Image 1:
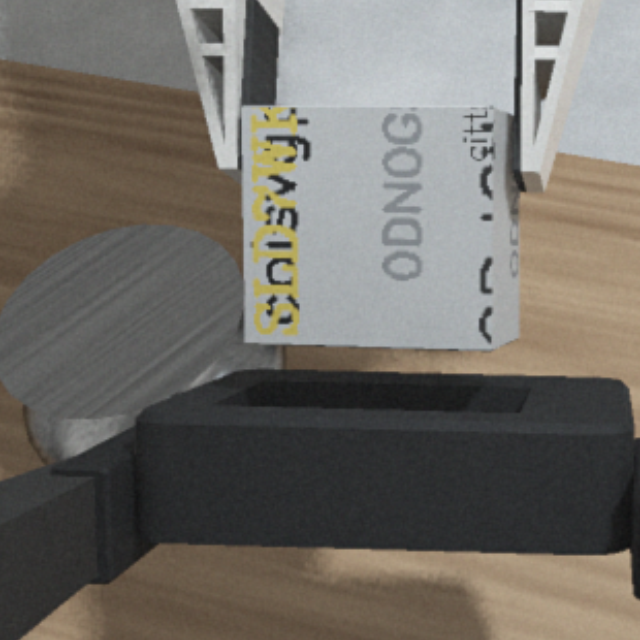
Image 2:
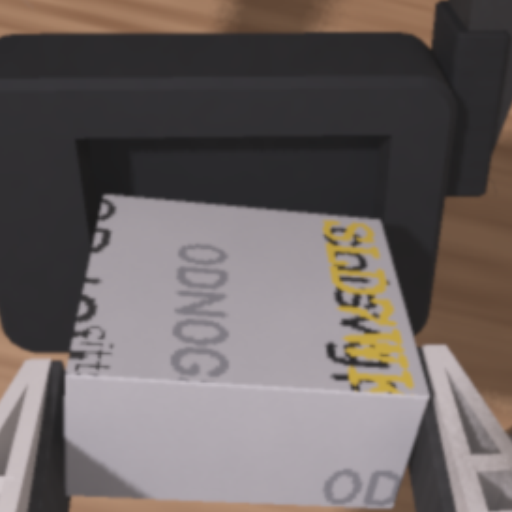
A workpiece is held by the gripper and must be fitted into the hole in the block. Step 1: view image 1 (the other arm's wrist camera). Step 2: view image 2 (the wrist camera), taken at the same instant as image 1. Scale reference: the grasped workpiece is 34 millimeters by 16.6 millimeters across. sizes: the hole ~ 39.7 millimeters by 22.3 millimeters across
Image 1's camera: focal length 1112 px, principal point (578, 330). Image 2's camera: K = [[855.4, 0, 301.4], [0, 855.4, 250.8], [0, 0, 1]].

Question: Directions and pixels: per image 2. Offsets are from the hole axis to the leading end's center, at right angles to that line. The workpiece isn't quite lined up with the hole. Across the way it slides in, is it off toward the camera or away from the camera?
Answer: away

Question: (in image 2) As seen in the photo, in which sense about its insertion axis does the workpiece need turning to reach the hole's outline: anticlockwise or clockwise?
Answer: anticlockwise

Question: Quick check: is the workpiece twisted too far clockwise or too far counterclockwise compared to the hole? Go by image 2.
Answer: clockwise

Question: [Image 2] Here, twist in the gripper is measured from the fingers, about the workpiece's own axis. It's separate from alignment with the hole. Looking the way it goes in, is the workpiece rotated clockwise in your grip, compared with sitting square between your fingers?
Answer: Yes
